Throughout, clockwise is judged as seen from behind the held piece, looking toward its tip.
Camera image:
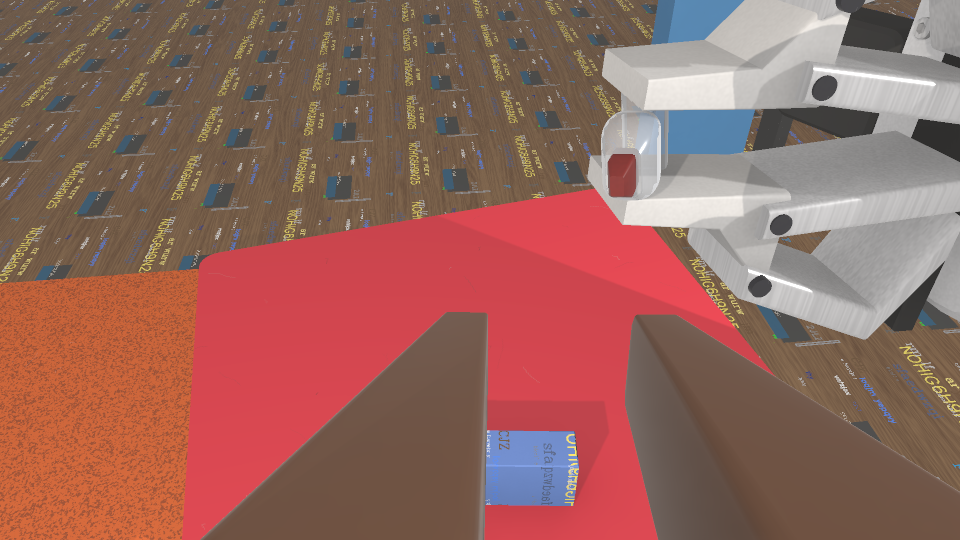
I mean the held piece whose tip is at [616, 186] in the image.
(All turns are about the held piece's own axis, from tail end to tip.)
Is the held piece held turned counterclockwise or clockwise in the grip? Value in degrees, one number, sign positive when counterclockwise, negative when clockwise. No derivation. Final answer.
-10
